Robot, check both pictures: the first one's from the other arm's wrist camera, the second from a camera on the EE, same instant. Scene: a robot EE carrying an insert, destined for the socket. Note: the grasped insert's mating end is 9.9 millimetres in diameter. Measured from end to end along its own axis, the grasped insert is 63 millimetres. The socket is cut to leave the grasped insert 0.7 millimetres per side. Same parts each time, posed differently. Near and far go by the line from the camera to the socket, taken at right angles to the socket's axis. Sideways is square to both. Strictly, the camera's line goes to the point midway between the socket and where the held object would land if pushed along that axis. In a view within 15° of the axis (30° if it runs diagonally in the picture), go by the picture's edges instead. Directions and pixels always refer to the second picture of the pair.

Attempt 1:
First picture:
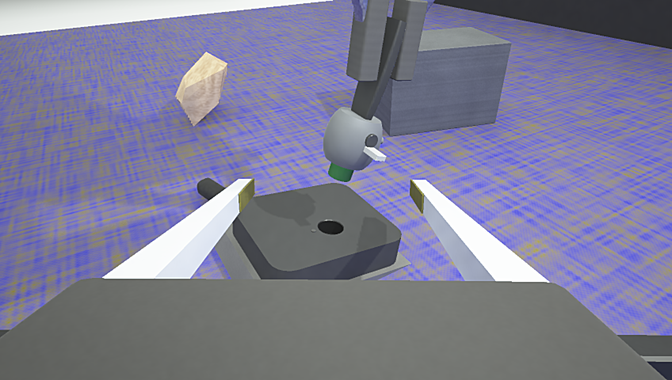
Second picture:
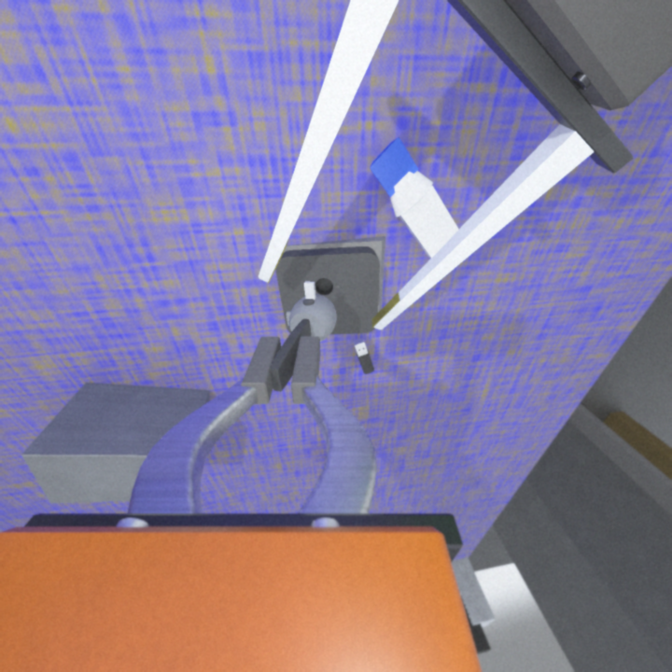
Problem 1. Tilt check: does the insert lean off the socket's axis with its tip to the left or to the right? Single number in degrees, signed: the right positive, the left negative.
13
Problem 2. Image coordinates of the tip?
[322, 303]

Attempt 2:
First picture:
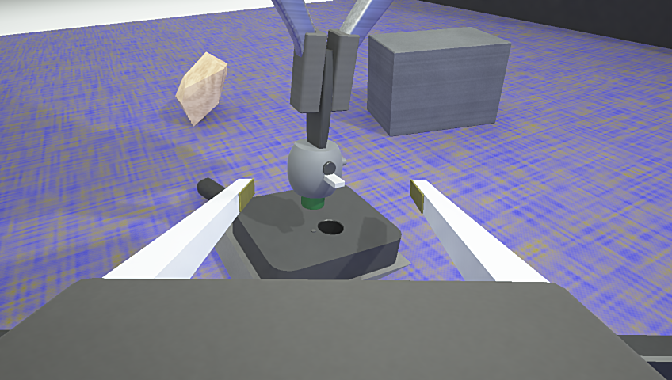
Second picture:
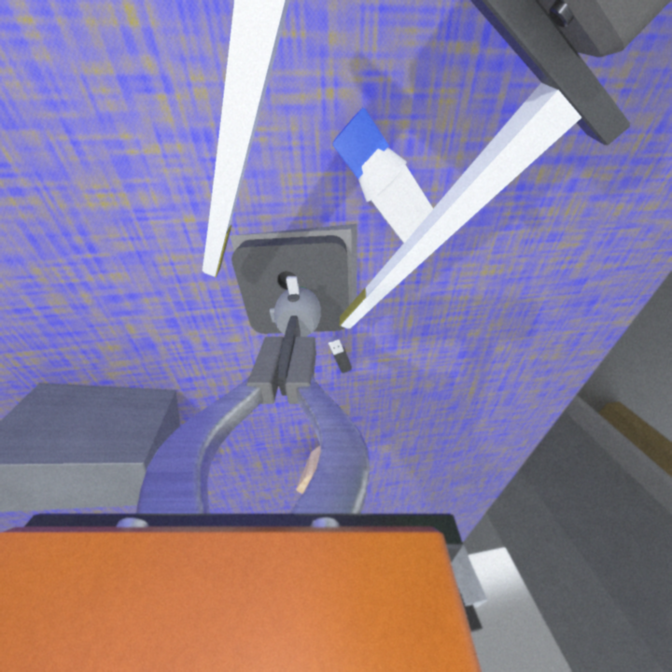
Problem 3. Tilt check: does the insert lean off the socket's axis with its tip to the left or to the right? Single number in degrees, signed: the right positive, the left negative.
-1
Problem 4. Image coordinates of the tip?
[301, 294]

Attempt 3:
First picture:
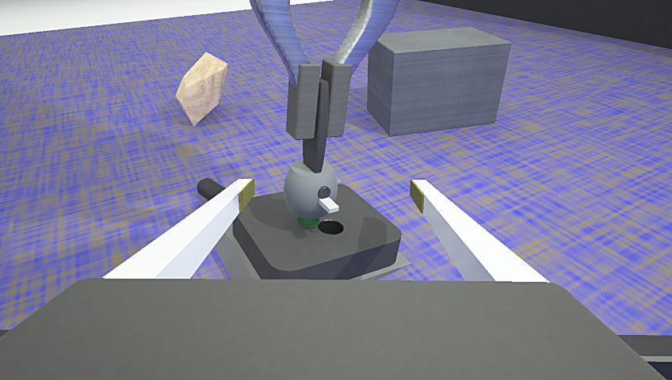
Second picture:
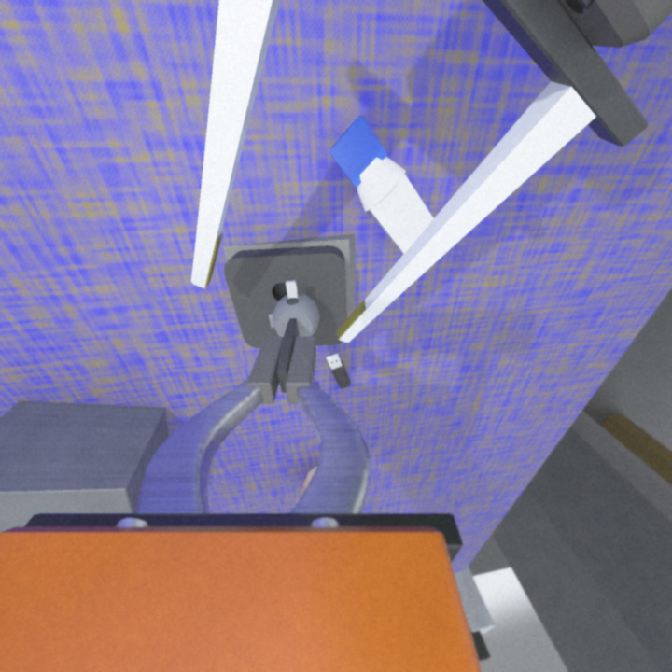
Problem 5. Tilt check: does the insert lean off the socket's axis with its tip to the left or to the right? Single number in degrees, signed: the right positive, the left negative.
-1
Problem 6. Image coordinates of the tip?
[299, 301]

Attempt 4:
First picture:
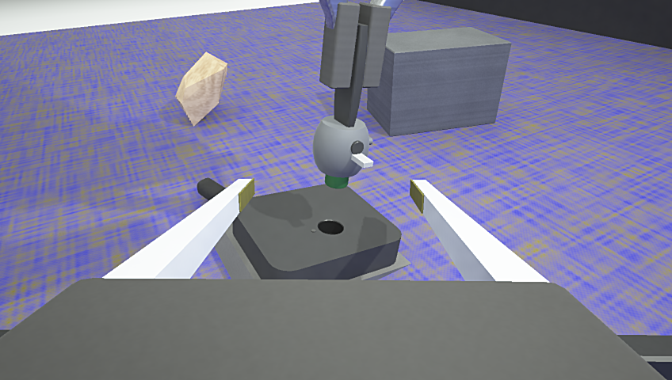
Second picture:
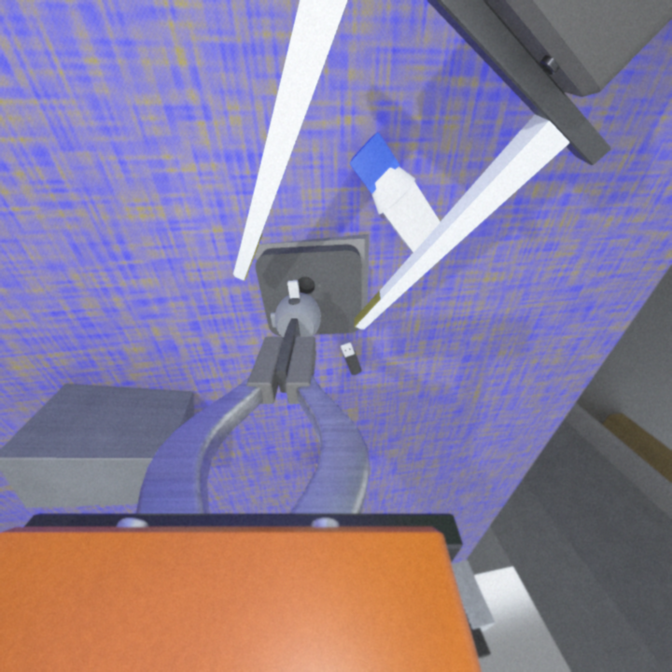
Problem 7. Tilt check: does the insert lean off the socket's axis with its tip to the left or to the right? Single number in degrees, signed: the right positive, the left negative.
0
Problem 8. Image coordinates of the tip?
[301, 301]

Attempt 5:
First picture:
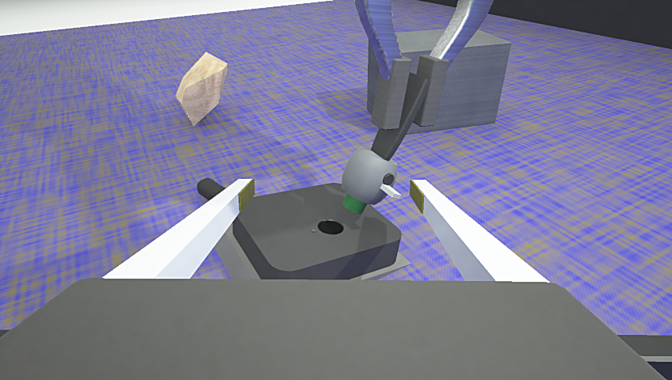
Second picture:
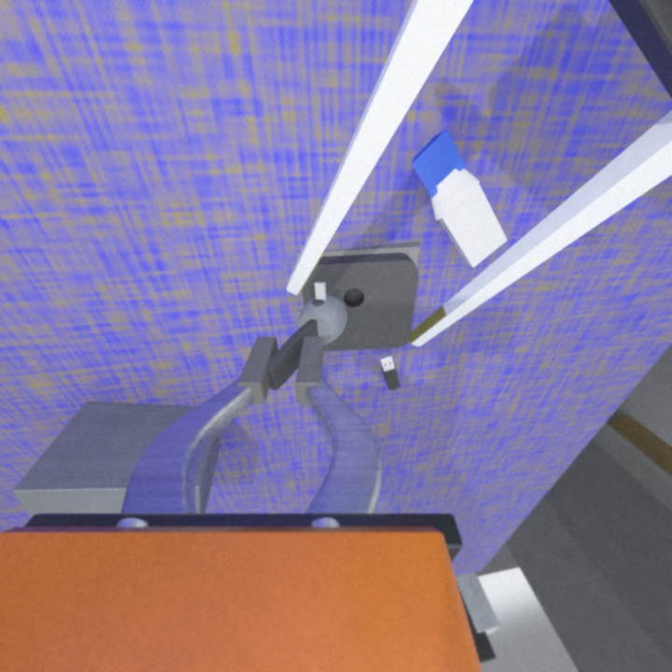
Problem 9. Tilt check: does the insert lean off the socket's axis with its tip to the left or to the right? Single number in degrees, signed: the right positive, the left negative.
22
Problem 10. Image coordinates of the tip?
[335, 304]
